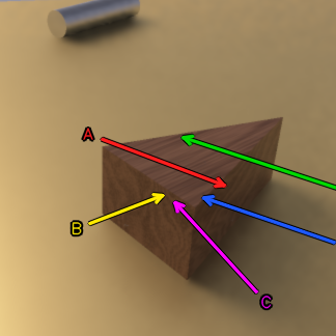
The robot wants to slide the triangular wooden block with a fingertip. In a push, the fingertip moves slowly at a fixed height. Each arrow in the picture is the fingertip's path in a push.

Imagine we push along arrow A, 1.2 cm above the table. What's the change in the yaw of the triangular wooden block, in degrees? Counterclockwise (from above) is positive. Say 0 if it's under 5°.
-41
